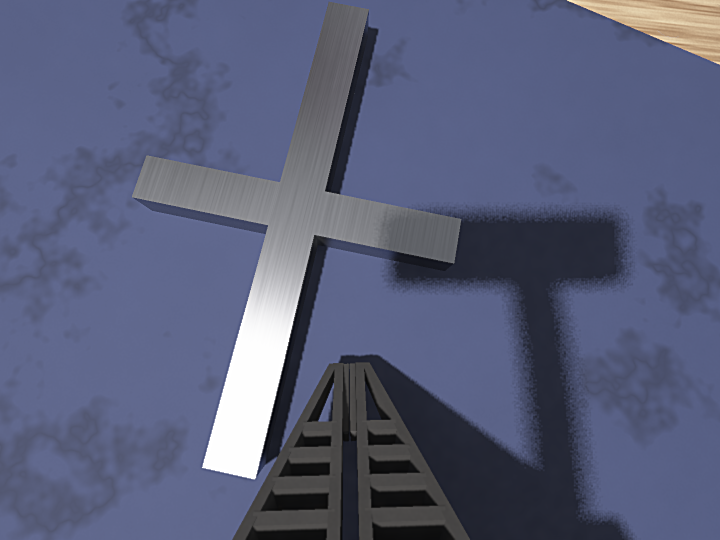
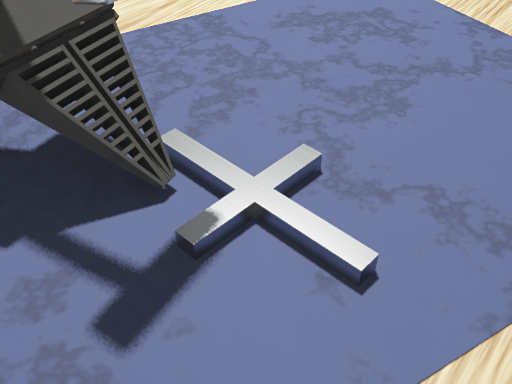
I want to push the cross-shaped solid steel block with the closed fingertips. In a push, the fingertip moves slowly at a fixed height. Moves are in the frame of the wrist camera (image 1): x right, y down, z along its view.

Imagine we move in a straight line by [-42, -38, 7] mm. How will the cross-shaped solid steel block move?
It slides, and turns clockwise by about 30° (seen from above).

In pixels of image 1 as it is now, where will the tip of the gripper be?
[217, 243]
